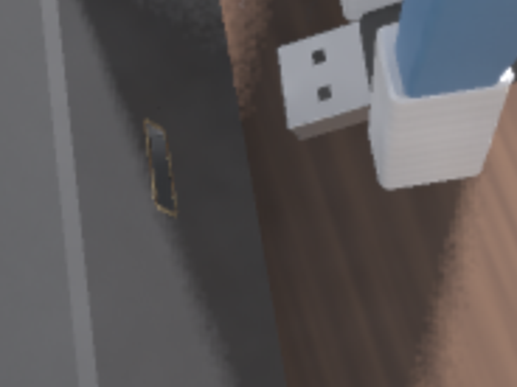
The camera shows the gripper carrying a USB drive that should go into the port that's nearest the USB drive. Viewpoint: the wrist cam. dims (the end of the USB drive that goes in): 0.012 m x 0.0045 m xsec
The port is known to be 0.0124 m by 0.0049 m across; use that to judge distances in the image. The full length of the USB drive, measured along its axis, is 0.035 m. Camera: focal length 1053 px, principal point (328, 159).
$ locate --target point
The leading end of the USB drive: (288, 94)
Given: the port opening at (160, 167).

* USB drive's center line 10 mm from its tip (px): (359, 71)
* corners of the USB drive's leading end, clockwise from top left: (276, 47), (290, 60), (301, 140), (287, 129)
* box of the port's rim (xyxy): [145, 122, 175, 213]
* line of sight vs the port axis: 64°
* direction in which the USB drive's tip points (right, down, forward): [-0.91, 0.27, 0.31]
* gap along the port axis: 21.8 mm
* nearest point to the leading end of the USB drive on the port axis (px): (301, 118)
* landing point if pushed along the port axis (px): (146, 144)
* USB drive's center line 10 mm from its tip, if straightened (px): (358, 69)
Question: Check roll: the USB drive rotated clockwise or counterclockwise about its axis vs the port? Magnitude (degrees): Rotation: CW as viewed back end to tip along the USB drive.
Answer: 2° clockwise
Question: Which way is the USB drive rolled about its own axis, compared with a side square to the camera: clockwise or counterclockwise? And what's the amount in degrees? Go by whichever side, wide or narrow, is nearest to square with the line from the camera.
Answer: 28° clockwise
